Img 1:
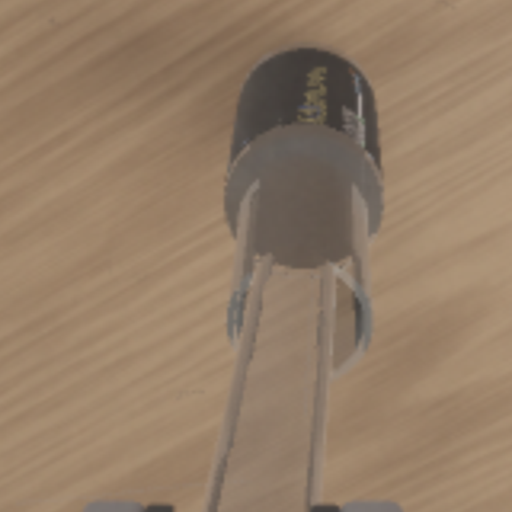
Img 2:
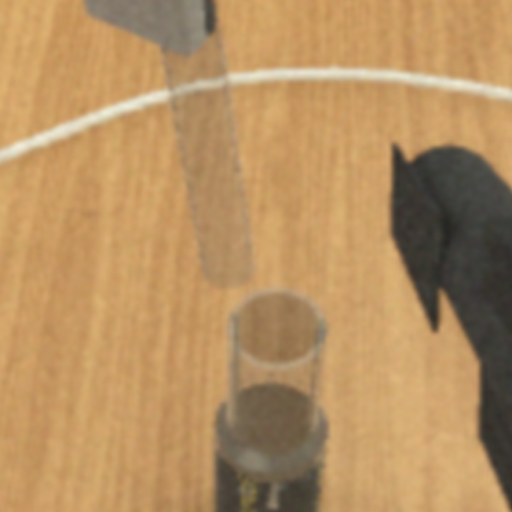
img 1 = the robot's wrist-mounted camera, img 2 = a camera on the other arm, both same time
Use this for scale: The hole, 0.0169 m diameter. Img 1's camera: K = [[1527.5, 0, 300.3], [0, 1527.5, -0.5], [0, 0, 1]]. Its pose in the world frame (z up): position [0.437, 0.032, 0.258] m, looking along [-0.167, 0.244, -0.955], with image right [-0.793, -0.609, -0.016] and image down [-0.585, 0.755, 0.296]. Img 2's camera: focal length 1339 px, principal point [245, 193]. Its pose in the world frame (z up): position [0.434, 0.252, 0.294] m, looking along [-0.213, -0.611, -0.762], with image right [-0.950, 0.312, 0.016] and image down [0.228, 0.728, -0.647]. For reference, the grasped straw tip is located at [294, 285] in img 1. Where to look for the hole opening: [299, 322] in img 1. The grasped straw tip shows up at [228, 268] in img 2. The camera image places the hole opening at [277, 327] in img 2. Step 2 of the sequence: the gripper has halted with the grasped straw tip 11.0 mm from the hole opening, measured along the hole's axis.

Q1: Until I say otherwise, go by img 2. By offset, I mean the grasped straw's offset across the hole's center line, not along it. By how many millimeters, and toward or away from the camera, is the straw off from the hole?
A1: 5.7 mm away from the camera.
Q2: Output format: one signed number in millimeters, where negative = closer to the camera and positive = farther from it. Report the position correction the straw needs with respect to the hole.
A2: -5.7
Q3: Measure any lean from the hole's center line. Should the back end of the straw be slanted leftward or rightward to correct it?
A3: It should be slanted rightward.
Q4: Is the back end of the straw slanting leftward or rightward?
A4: It slants leftward.
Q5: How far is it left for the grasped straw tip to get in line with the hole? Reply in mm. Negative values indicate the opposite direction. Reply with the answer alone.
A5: -9.7
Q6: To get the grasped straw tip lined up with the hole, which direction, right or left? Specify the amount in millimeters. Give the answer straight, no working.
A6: 9.7 mm right
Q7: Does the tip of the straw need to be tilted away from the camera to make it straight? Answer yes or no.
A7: yes
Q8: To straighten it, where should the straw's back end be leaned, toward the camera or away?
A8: It should be leaned toward the camera.
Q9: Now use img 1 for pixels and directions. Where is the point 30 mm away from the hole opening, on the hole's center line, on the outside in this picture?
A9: [295, 455]
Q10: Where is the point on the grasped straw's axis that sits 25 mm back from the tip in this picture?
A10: [282, 372]
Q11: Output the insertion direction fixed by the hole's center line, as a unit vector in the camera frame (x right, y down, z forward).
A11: [0.02, -0.30, 0.96]
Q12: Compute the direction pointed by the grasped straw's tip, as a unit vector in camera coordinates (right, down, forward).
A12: [0.05, -0.19, 0.98]
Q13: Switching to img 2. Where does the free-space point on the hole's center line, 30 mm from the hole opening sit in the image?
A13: [283, 231]
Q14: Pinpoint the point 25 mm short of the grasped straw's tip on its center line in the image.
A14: [213, 179]
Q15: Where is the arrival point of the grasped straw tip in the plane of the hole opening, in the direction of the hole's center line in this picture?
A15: [228, 302]
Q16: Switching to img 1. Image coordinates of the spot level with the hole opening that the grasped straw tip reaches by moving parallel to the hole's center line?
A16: [296, 245]
